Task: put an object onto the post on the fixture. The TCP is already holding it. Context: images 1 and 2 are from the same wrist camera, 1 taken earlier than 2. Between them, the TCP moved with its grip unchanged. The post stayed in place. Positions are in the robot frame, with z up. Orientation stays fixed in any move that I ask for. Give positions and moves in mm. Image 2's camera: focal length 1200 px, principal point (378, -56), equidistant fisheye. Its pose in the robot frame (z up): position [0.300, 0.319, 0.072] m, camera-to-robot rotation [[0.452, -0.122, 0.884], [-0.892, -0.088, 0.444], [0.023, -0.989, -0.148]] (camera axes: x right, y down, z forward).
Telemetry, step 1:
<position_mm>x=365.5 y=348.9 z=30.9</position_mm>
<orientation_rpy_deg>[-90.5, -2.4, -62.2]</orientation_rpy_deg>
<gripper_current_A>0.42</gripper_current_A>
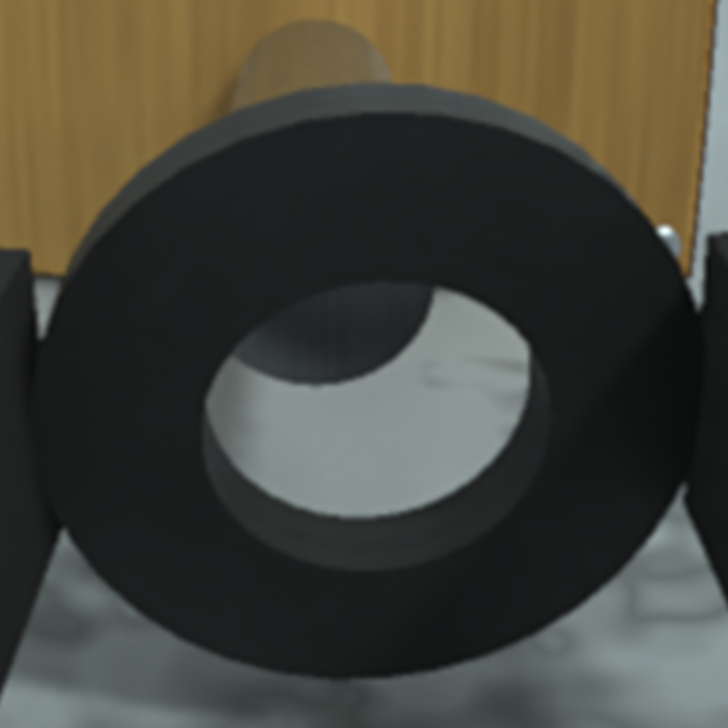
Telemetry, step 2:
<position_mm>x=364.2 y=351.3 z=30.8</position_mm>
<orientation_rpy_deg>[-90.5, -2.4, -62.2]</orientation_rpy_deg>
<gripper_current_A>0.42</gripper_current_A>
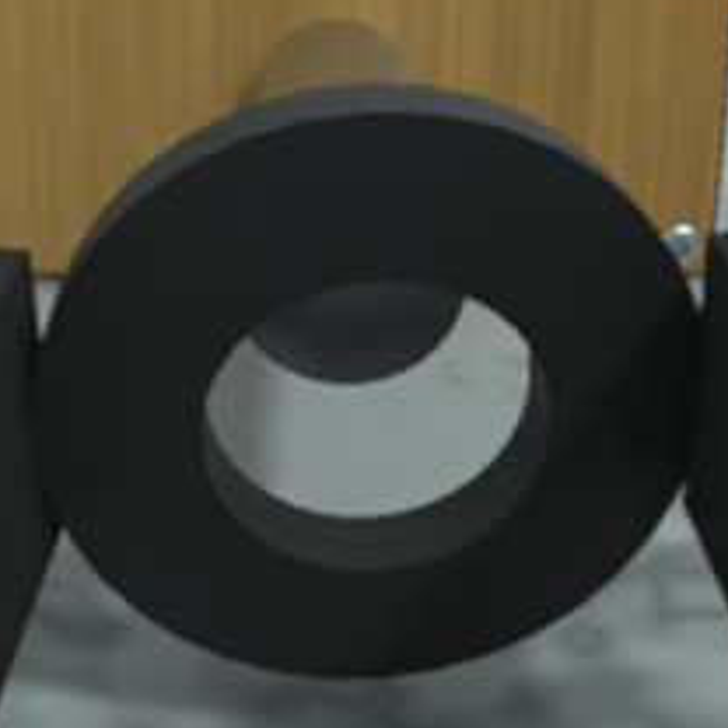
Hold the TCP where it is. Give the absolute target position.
x=364.2 y=351.3 z=30.8
